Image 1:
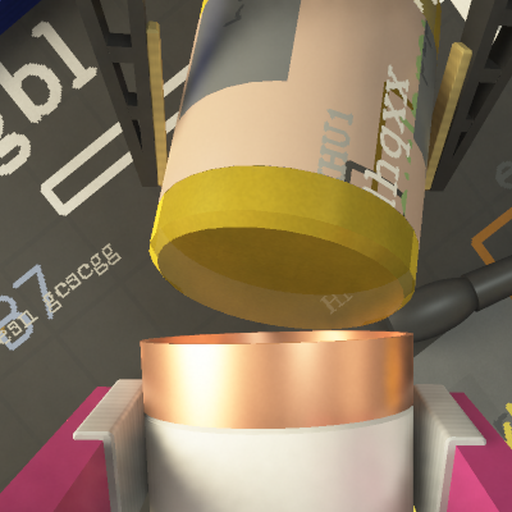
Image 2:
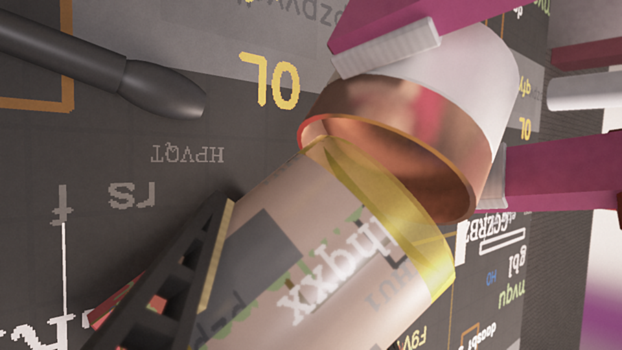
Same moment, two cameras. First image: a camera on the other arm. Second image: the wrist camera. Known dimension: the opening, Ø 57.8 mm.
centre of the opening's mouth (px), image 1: (277, 336)
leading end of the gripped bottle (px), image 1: (279, 288)
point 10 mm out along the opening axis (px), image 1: (275, 292)
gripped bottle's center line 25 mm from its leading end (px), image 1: (296, 185)
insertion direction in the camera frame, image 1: [0.03, 0.99, 0.11]
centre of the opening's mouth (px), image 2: (377, 176)
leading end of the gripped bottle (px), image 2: (380, 205)
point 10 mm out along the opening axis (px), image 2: (364, 202)
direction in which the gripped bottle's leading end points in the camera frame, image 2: [0.76, -0.63, 0.17]
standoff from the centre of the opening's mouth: 10 mm
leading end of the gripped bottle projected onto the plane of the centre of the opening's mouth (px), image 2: (394, 177)
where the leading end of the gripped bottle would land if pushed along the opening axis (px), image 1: (281, 337)
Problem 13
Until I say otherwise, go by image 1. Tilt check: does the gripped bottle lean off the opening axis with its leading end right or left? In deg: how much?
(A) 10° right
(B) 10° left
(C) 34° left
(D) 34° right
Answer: B
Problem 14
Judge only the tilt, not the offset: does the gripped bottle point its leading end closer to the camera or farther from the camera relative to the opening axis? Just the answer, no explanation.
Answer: closer
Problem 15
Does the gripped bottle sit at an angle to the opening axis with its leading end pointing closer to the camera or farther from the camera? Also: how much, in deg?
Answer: 19° closer
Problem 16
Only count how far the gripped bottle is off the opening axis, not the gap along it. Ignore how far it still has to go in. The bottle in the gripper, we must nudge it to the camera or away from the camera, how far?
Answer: Away from the camera, 7 mm.
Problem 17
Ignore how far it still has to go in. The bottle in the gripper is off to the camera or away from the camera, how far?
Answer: To the camera, 7 mm.
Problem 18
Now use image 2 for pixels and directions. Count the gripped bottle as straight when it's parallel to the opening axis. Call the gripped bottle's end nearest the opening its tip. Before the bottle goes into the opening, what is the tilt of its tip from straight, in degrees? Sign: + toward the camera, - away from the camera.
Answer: +5°
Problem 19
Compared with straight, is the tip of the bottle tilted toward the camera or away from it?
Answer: The tip is tilted 5° toward the camera.
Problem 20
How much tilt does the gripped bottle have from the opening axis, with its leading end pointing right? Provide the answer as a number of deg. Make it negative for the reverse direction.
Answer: +21
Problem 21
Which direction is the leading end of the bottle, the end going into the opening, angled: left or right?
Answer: right
